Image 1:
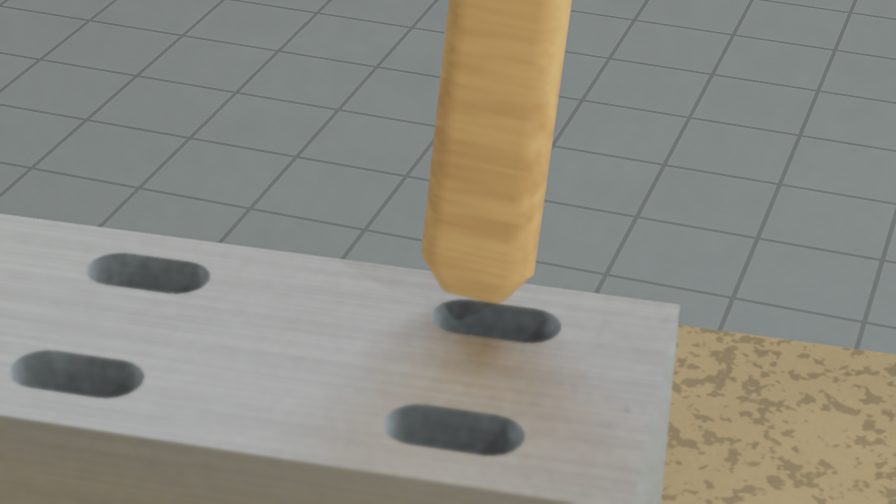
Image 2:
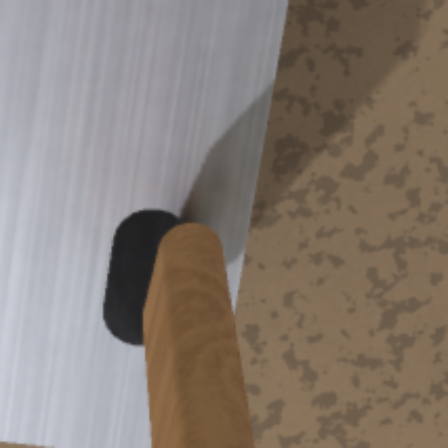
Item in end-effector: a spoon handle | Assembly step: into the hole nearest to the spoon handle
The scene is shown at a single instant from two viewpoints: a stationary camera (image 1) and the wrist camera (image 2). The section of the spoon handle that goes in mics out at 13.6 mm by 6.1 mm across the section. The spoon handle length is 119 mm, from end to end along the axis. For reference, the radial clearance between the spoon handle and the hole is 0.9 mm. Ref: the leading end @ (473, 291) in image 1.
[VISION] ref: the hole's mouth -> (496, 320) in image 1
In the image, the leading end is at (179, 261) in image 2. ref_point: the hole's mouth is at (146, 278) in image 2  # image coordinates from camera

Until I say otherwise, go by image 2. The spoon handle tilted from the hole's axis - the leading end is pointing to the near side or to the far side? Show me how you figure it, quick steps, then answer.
If it were straight, the spoon handle would be seen about 28° from end-on
It's seen about 33° from end-on
Its back end leans 33 - 28 = 5° to the far side, so its leading end points to the near side
Answer: Near side
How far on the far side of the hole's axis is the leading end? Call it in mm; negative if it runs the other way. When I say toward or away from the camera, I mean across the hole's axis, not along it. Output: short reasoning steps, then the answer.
Image 2: leading end at (179, 261), hole at (146, 278)
Image 1: leading end at (473, 291), hole at (496, 320)
Let g be the gap along the axis, d the offset away from image 2's camera, and s the offset to the right in image 2
s ≈ 3.2 mm
In image 2 it looks -1.6 mm out along the axis: 0.48 g + 0.88 d - 0.02 s = -1.6
In image 1 it looks 3.4 mm out along the axis: 0.85 g - 0.01 d + 0.52 s = 3.4
Solving: g = 2.0 mm, d = -2.8 mm
Answer: -2.8
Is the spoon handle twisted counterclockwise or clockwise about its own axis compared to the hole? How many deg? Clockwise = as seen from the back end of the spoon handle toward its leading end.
3° clockwise
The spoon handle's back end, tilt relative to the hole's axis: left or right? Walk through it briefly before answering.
Leading end at (179, 261)
20 mm back along its center line: (194, 387)
If it were straight, that would be at (182, 373)
The difference has a component of 11.5 px right
At about 11.59 px/mm, that's 11.5 / 11.59 = 1.0 mm
Its back end leans asin(1.0 / 20) = 3° that way, so its leading end points left
Answer: Right
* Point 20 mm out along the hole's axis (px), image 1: (502, 168)
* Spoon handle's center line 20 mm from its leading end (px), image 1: (493, 136)
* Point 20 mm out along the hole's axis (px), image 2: (145, 390)
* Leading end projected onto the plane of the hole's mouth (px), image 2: (179, 252)
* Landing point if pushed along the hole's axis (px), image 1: (473, 305)
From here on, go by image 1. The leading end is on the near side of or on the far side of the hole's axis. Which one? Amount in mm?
3.3 mm to the far side
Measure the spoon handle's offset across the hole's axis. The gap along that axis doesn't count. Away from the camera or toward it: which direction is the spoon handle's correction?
Toward the camera.
